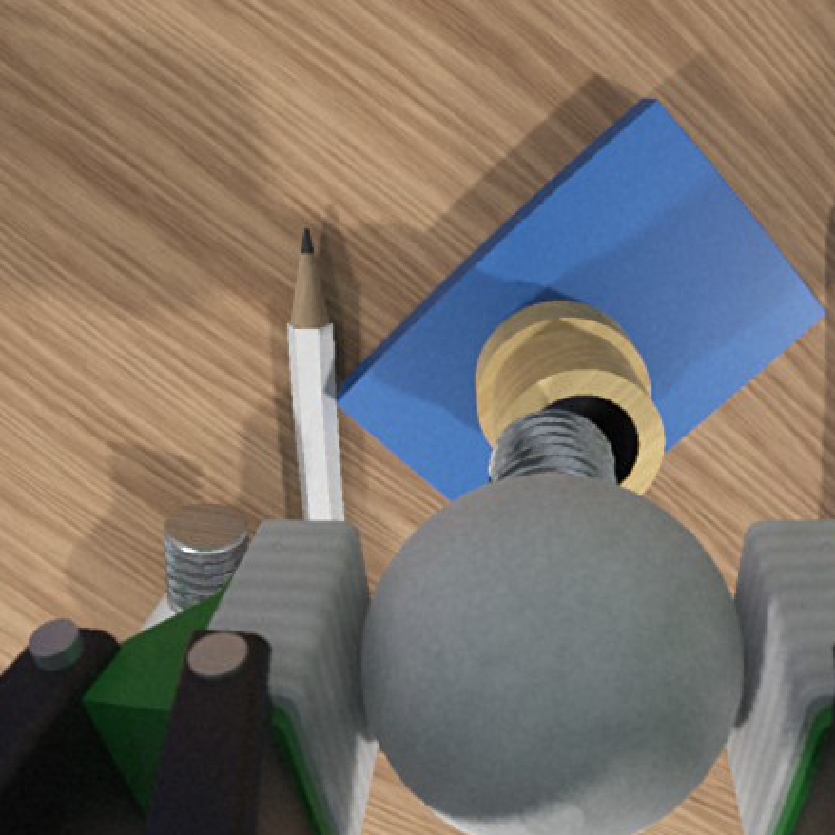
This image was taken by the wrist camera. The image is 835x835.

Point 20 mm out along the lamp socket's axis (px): [603, 522]

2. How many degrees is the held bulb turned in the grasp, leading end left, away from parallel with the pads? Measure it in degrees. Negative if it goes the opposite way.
0

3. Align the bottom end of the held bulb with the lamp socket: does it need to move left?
No

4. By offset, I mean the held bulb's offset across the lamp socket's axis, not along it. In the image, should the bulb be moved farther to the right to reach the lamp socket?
Yes
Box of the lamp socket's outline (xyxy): [520, 394, 639, 502]

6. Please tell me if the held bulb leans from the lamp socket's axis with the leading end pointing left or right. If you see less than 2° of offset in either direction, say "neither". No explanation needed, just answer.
Right
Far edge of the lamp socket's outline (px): [594, 499]
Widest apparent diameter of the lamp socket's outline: 121 px
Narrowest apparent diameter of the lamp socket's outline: 106 px
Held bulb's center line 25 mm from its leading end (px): [552, 576]
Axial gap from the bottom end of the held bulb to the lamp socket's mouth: 8 mm

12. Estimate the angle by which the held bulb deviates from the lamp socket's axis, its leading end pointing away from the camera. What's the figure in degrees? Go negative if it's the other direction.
-1

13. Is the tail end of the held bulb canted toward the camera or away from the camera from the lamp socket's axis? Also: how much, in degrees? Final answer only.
Away, 1°
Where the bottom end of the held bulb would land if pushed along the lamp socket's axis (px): [546, 437]
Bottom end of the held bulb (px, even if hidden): [552, 462]
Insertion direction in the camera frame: [-0.11, -0.45, 0.89]

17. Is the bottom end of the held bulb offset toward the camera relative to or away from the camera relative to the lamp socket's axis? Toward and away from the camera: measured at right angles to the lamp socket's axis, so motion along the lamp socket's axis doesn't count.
Toward

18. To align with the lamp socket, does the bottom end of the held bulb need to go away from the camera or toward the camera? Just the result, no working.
Away
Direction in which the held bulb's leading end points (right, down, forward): [0.00, -0.49, 0.87]
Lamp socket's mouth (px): [580, 450]
